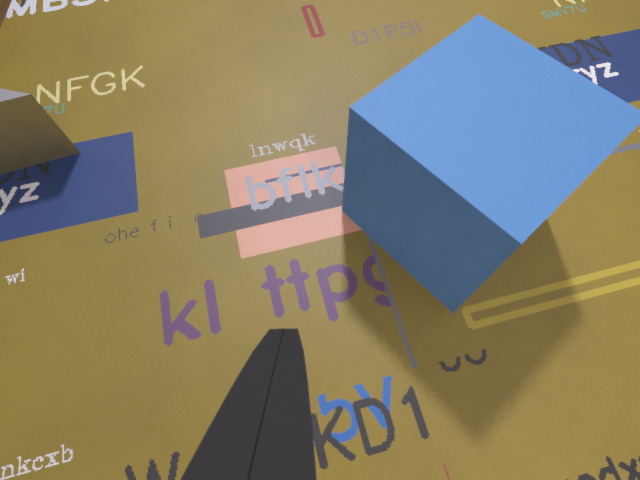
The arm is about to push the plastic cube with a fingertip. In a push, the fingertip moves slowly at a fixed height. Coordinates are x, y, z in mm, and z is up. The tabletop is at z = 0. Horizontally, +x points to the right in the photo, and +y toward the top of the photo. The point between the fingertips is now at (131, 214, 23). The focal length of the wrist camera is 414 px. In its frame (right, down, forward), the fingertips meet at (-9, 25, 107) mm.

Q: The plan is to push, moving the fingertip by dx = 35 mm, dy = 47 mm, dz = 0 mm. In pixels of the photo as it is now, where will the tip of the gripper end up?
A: (405, 181)

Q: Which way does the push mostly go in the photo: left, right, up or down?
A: up

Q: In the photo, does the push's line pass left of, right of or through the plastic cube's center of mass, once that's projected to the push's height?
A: Left of it

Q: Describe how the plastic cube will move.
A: It slides, and turns clockwise by about 10° (seen from above).

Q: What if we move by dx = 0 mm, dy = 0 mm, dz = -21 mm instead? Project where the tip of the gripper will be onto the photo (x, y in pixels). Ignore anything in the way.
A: (290, 351)

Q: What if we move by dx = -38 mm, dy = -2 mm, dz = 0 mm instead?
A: (136, 341)

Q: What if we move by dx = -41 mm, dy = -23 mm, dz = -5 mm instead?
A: (117, 431)
